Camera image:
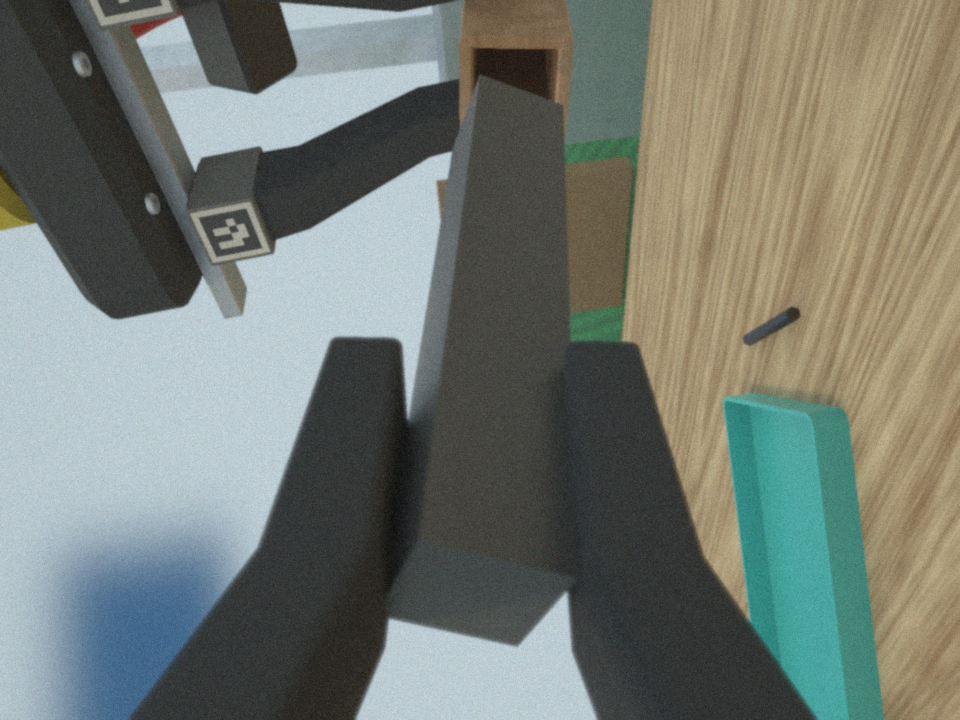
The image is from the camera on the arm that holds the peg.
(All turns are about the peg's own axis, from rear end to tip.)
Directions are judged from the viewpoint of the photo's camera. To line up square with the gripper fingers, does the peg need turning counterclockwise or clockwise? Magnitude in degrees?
counterclockwise, 19 degrees
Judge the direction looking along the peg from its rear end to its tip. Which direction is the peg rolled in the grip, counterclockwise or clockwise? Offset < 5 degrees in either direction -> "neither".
clockwise
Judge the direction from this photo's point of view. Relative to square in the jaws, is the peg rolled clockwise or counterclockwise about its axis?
clockwise
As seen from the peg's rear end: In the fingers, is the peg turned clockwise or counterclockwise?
clockwise
